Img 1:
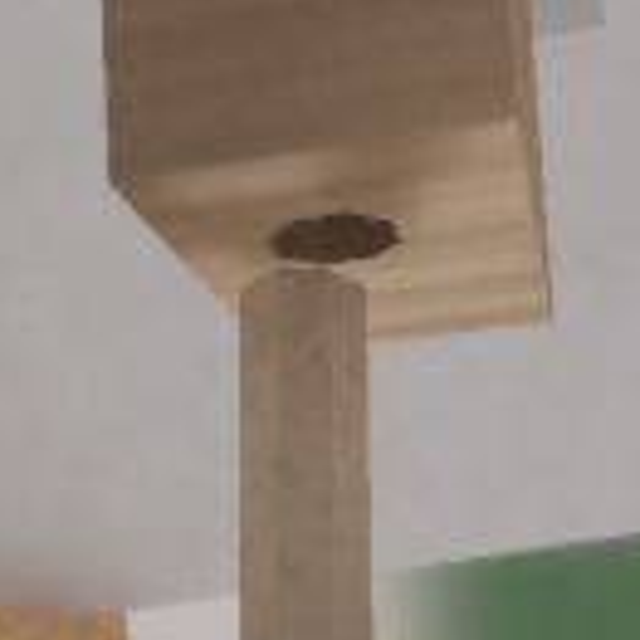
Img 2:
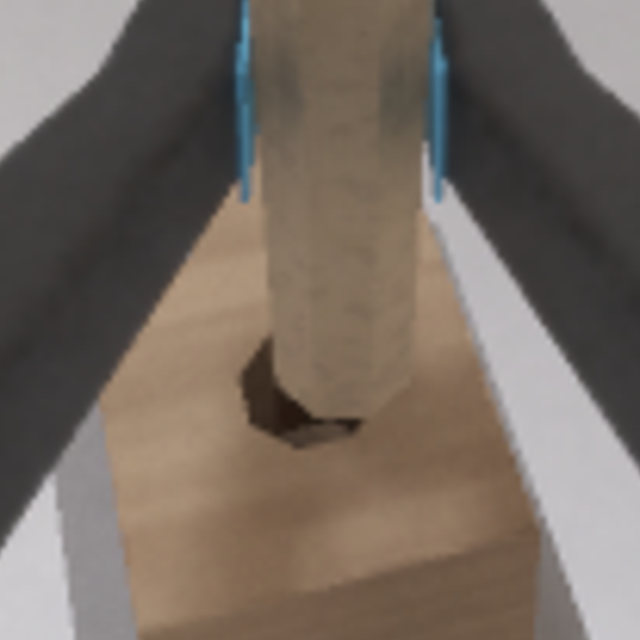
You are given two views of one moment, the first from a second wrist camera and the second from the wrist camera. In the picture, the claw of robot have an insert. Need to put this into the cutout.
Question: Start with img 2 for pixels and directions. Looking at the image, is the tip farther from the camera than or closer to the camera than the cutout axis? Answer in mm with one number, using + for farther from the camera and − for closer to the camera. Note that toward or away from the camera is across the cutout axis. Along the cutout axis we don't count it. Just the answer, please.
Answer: -1
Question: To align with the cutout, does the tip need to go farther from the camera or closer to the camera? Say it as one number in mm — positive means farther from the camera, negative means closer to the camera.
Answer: 1
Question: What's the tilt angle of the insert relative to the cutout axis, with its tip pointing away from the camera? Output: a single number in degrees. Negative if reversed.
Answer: 6
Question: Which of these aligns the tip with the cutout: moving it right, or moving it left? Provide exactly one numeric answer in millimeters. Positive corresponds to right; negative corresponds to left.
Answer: -3
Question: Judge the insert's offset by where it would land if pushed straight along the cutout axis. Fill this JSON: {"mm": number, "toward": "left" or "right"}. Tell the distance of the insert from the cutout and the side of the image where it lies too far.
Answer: {"mm": 3, "toward": "right"}
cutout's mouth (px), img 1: [334, 240]
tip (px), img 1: [302, 295]
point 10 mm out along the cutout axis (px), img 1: [339, 333]
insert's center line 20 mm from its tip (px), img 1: [304, 482]
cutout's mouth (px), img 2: [309, 384]
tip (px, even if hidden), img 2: [343, 357]
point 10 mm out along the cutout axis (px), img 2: [303, 326]
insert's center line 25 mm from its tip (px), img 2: [341, 220]
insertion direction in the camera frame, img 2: [0.06, 0.74, 0.67]
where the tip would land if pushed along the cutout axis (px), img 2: [346, 391]
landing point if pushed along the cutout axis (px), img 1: [299, 238]
